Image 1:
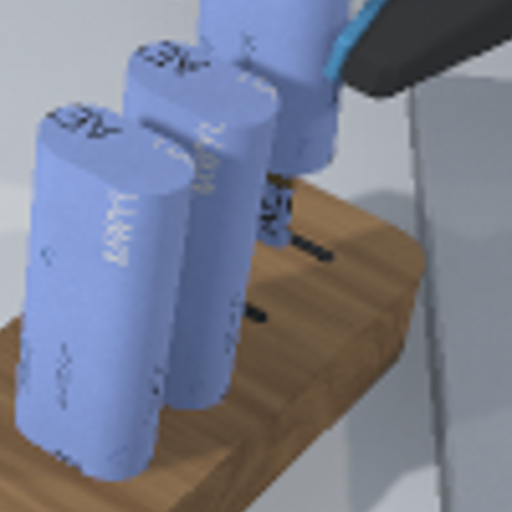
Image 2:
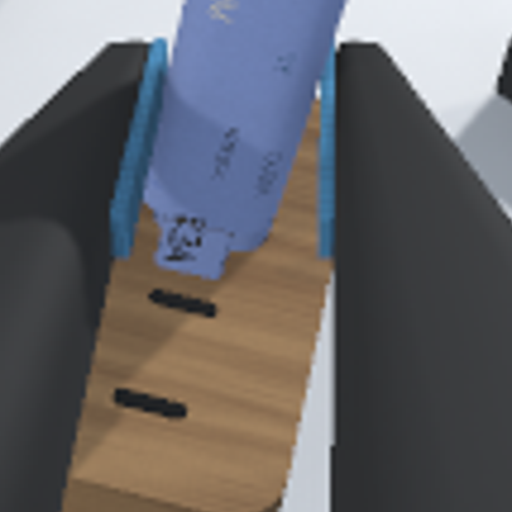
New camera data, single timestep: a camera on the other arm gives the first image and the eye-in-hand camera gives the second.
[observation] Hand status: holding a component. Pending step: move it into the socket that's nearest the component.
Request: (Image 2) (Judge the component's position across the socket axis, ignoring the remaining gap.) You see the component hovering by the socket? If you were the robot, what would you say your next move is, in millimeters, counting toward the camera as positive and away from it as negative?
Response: -1.9 mm
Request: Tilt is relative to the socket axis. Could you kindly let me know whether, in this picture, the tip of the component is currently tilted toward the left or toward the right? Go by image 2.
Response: The tip is tilted toward the left.
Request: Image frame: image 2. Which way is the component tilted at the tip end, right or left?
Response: Left
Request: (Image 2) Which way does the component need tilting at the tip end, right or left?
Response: Right
